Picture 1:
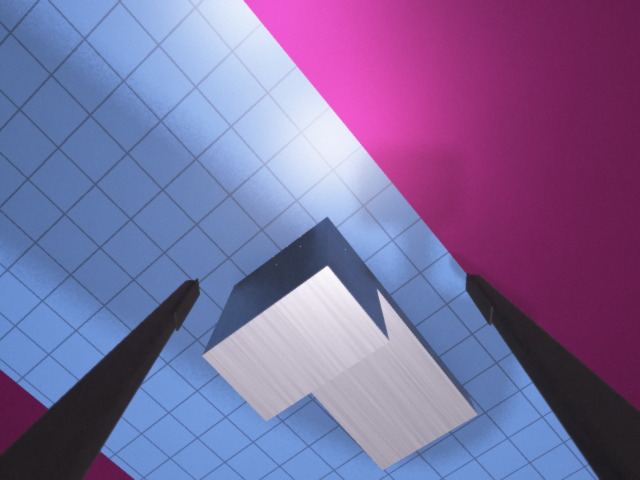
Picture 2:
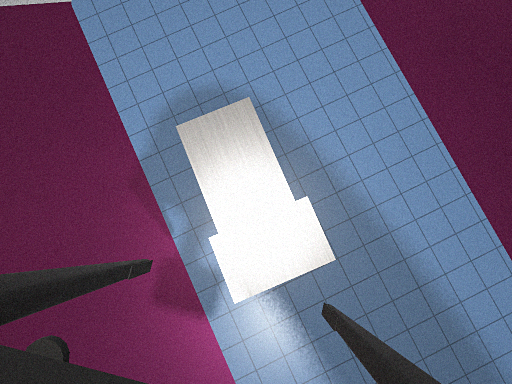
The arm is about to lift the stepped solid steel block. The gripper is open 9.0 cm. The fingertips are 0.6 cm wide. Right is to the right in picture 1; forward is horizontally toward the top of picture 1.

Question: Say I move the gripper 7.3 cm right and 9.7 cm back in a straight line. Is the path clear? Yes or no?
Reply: No
